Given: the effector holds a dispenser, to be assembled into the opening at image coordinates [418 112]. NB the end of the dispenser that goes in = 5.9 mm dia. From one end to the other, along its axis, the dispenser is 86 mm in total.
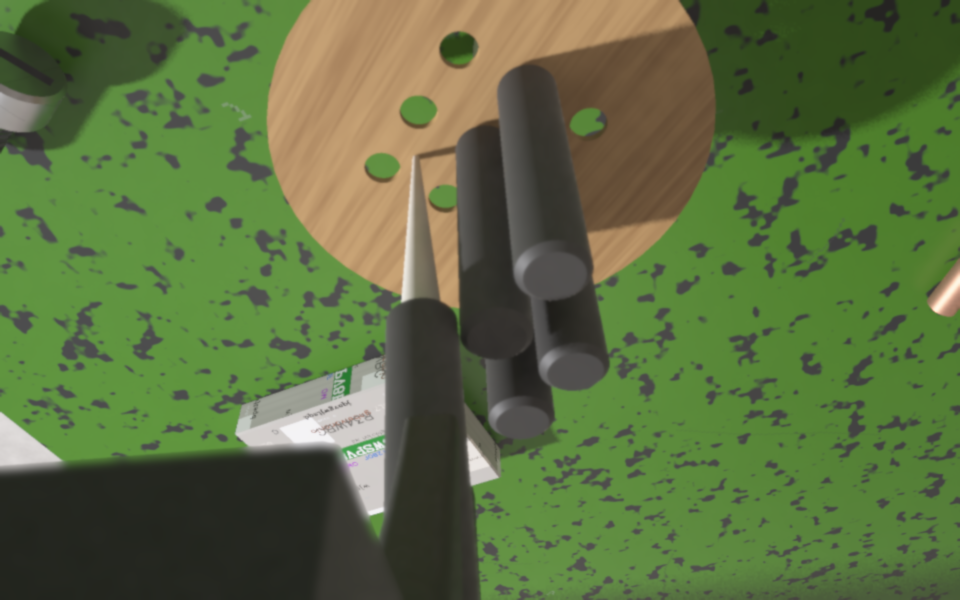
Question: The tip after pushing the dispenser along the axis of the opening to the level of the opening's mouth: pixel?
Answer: (416, 157)
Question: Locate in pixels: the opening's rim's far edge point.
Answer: (418, 129)
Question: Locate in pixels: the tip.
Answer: (416, 157)
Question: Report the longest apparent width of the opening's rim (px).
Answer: 38 px
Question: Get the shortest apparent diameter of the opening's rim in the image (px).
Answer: 34 px
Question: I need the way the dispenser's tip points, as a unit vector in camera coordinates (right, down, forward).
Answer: [-0.08, -0.68, 0.73]
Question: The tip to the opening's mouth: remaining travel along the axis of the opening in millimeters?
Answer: 0 mm
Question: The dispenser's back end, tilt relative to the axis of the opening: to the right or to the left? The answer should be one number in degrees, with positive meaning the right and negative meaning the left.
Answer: 2
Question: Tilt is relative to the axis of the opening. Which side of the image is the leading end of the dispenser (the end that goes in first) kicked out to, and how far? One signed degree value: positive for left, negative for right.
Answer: 2°
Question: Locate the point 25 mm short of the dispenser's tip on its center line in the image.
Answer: (419, 249)
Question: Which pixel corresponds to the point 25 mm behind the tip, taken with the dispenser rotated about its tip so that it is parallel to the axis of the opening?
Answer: (412, 250)
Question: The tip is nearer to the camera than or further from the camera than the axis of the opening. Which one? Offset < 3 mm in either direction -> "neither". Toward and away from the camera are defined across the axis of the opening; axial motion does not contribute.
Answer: Further
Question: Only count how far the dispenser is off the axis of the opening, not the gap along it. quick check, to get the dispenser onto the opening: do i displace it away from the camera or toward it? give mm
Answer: toward the camera, 9 mm
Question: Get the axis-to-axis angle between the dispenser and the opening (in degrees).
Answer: 2 deg
